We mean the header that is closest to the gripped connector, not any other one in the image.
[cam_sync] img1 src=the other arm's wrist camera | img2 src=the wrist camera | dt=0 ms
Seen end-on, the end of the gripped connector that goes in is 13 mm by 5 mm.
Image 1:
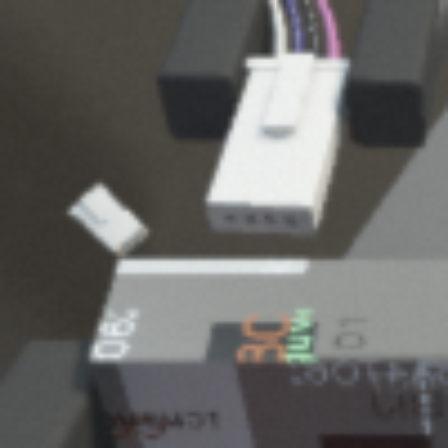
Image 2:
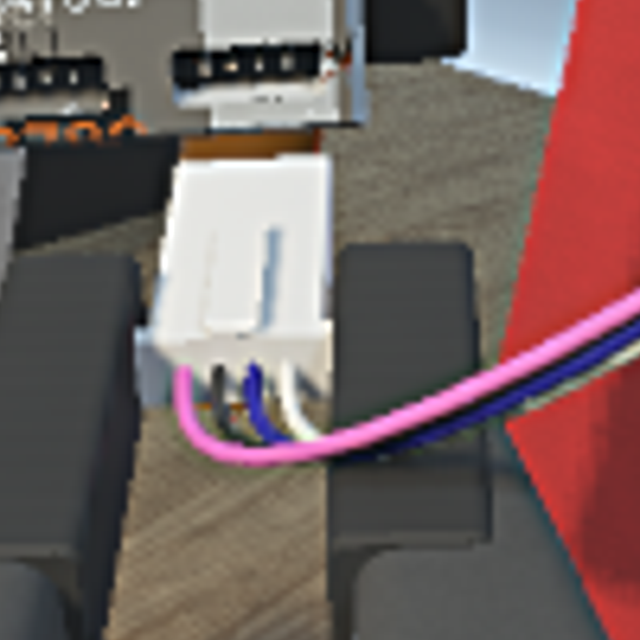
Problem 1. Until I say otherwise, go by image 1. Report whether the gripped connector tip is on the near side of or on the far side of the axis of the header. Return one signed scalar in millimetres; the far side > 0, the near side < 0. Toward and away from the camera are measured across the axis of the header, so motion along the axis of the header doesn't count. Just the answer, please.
2

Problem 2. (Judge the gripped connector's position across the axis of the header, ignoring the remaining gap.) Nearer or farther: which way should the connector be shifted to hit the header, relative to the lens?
Nearer

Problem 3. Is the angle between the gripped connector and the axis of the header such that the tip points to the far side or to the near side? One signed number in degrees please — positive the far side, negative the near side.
1.8

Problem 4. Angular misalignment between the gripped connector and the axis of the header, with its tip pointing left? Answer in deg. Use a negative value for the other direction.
2.8

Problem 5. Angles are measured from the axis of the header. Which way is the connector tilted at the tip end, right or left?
Left
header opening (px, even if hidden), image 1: (240, 319)
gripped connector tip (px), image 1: (260, 219)
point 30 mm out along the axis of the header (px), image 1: (277, 151)
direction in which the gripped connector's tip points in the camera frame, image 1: [-0.07, 0.70, -0.71]
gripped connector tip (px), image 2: (256, 184)
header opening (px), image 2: (246, 74)
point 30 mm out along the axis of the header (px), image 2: (247, 236)
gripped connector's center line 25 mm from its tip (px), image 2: (239, 341)
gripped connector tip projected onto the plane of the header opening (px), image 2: (254, 88)
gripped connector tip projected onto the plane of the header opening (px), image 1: (236, 329)
